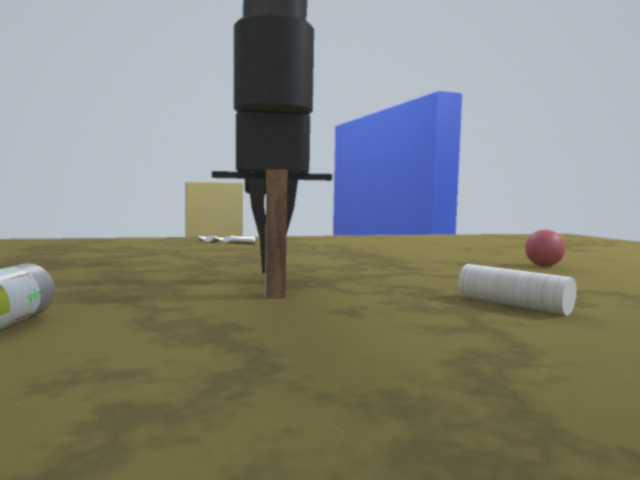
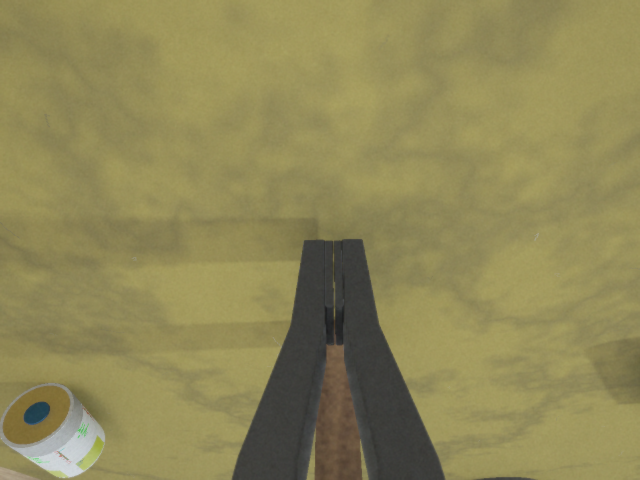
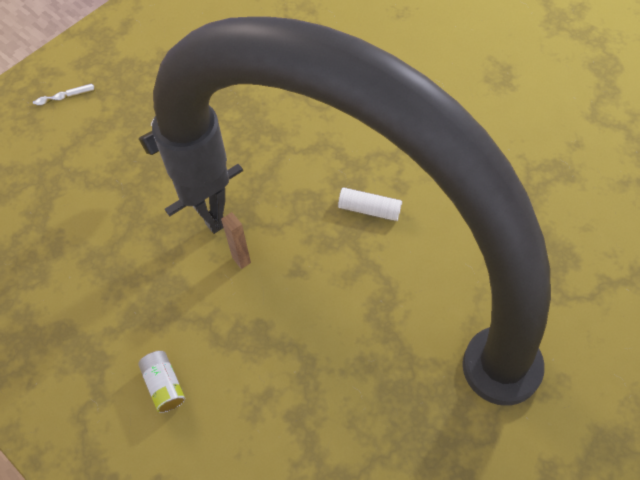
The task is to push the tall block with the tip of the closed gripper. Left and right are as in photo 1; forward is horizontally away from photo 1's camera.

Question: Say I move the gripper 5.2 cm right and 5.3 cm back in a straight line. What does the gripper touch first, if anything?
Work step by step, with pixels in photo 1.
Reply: Path of the gripper's tip: (271, 271) to (331, 283)
Height above the table: 1.0 cm to 1.0 cm
After 4.3 cm, the body of the gripper hits the tall block at (285, 172).
Answer: The tall block
